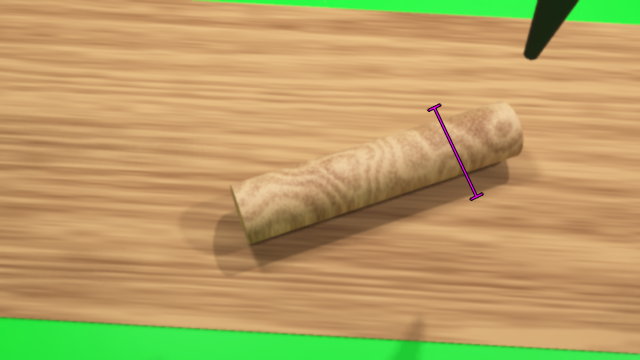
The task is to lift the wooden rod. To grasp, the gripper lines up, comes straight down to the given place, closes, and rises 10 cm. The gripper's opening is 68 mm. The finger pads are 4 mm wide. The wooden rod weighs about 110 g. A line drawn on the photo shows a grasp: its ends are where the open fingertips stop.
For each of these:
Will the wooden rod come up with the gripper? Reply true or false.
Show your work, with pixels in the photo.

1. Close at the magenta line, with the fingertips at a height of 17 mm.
Open fingertips: [434, 107] and [476, 196]
Way in: clear.
The fingers overlap it by 19 mm from their tips.
Width at the pads: 36 mm
Once gripped, the pads press on it head-on.
Weight: about 110 g
Center of mass: [378, 170], 51 mm horizontally from the middle of where it's gripped
The pads can hold that.
Answer: true
